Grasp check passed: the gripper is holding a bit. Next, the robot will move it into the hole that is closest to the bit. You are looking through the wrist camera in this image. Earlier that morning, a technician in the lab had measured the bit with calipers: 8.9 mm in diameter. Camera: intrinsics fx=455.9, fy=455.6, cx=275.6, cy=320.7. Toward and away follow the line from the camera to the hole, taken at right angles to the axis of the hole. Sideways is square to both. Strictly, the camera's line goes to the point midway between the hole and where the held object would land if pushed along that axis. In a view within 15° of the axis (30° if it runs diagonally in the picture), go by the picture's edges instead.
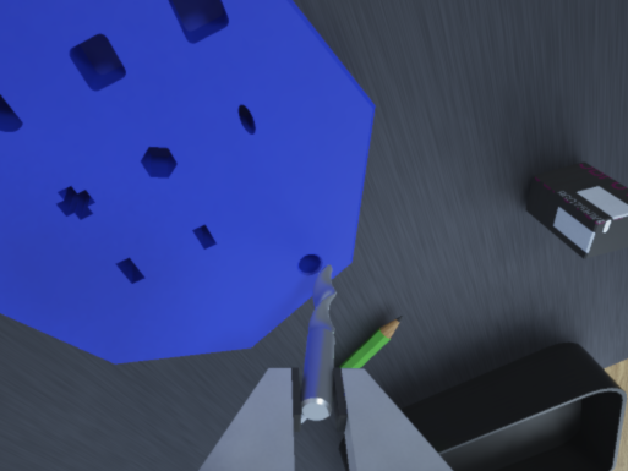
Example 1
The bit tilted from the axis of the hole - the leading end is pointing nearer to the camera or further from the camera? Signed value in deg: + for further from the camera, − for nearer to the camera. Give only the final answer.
11

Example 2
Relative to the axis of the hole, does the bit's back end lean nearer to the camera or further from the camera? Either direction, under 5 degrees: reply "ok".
Nearer
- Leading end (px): (326, 273)
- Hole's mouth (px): (310, 264)
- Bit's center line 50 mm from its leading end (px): (319, 358)
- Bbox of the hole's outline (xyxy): [298, 255, 321, 274]
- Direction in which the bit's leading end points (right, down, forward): [0.13, -0.61, 0.78]
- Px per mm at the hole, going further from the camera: 1.9
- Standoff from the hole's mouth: 8.4 mm
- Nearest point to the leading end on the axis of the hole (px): (314, 276)
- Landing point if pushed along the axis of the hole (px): (320, 261)
